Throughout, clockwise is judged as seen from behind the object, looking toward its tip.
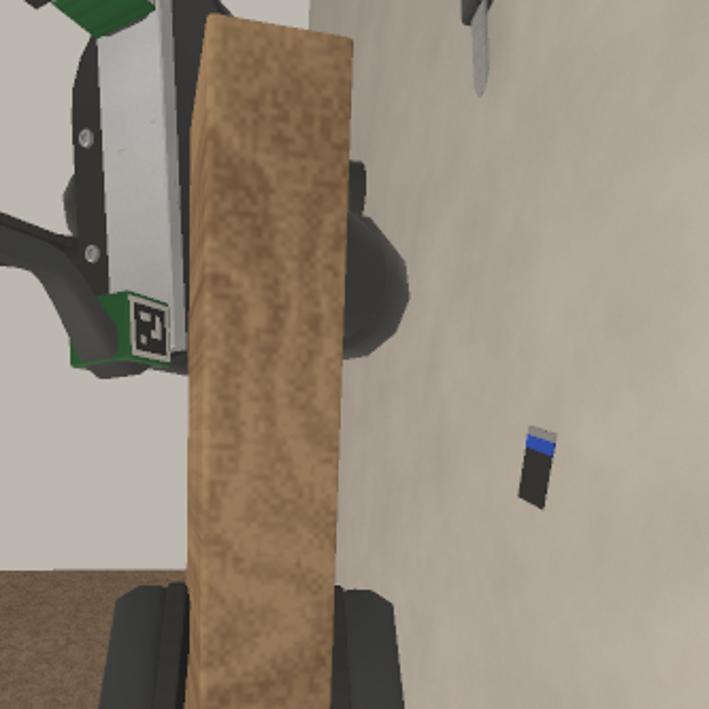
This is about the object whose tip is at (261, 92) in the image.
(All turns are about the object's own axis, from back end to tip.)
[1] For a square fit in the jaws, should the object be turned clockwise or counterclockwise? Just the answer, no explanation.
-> counterclockwise
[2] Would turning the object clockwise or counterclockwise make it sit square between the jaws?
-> counterclockwise
